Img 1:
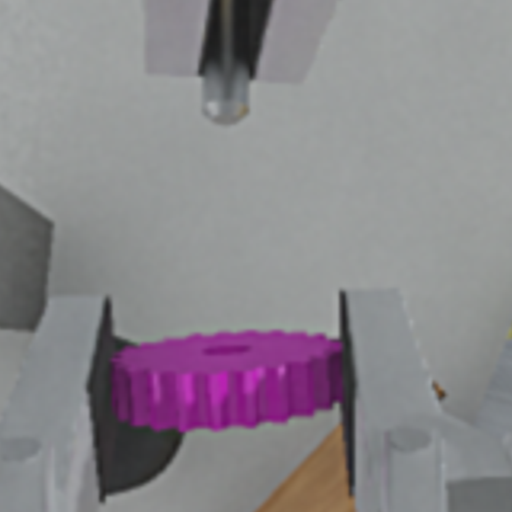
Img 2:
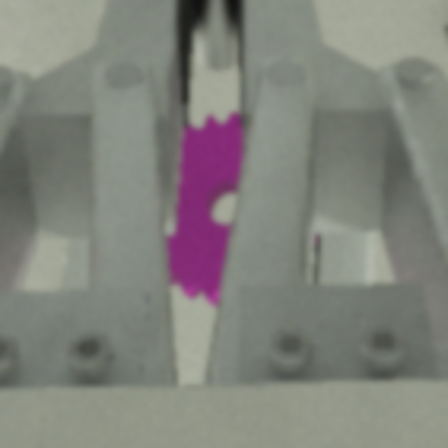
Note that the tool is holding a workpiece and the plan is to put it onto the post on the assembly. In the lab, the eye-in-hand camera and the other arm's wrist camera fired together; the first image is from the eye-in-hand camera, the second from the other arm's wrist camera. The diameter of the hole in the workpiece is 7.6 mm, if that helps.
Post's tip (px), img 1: (225, 119)
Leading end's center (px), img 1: (226, 350)
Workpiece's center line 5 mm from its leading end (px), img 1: (229, 383)
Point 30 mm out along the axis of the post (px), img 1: (226, 309)
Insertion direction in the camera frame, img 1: [-0.02, -0.97, 0.26]
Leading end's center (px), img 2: (227, 202)
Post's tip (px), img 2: (219, 61)
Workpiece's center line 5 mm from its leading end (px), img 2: (231, 209)
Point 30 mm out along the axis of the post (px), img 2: (225, 189)
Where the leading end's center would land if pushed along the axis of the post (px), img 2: (221, 53)
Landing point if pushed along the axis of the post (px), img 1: (226, 125)
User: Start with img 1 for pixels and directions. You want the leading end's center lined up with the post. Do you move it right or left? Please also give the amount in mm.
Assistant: 0 mm
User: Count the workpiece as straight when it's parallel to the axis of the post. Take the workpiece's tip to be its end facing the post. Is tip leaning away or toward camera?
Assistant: toward
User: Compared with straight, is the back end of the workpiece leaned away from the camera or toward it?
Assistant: Away from the camera
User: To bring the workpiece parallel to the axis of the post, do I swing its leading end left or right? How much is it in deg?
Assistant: 4° right
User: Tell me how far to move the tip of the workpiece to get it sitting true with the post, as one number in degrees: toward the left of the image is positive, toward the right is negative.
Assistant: -4°
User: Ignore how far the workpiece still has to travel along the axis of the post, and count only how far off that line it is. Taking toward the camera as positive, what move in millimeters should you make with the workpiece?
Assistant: 2 mm
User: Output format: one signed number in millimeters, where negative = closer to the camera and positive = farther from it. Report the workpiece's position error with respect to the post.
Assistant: 2
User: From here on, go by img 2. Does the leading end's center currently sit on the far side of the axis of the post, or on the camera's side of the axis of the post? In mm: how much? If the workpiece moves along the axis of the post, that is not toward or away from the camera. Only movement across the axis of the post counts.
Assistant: 2 mm to the far side
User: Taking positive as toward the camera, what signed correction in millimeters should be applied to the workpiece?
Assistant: +2 mm
